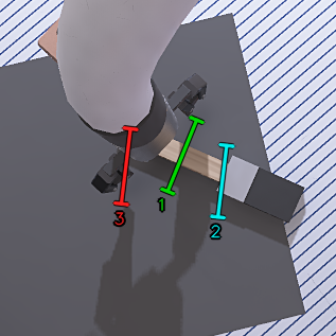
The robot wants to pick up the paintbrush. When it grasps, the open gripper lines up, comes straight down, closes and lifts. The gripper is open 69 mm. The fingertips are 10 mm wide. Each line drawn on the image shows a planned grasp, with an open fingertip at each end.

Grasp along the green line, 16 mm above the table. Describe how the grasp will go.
The fingers miss it, and close on air.
